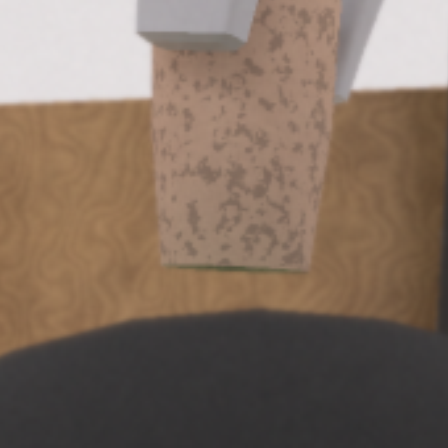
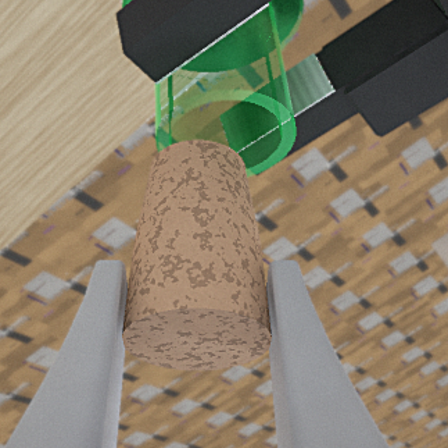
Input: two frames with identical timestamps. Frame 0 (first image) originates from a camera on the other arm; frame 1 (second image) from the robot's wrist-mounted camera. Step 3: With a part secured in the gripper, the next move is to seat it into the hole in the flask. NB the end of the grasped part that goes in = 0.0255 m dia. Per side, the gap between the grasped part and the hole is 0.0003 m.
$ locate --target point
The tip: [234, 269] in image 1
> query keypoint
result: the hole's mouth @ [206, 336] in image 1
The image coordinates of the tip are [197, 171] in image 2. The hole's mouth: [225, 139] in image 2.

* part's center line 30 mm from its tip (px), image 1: [243, 61]
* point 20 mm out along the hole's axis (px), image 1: [205, 189]
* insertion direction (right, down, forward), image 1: [0.00, 1.00, -0.01]
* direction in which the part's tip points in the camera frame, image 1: [-0.05, 1.00, -0.04]
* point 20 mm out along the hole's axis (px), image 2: [233, 212]
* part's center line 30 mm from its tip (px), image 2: [197, 295]
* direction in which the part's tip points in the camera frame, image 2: [0.01, -0.76, 0.65]
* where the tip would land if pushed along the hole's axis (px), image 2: [195, 139]
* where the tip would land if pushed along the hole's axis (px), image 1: [234, 333]
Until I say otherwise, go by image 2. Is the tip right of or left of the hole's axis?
left
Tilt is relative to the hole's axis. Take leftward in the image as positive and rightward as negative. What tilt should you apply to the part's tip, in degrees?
3°
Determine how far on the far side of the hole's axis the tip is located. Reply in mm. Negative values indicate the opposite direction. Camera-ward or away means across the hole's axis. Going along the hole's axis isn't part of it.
-1
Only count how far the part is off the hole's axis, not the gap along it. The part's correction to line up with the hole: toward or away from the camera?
Away
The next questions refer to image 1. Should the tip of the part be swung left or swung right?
It should be swung right.
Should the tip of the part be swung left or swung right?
It should be swung right.
